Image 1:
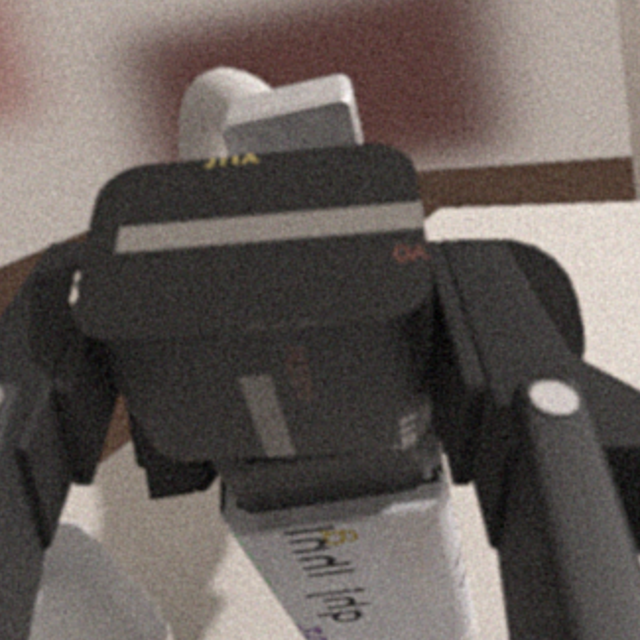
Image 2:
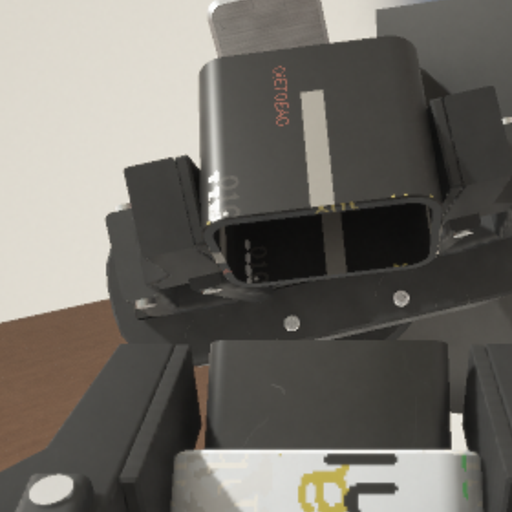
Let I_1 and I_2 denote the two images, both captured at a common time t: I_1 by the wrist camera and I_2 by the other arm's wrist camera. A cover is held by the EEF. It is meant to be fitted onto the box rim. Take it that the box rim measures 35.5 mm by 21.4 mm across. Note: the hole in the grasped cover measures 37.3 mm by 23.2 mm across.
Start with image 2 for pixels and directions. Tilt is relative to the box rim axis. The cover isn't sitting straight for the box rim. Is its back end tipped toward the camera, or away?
Away
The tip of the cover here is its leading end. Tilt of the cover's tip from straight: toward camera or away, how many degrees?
Toward, 5.9°
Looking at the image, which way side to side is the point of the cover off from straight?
Right
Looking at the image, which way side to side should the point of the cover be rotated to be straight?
Left
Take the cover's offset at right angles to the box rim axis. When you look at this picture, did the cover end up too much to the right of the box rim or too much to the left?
left
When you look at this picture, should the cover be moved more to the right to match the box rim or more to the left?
right
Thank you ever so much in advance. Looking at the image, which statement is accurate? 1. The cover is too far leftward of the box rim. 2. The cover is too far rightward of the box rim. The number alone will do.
1
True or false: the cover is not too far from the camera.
False
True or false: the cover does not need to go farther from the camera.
True
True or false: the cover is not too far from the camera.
False
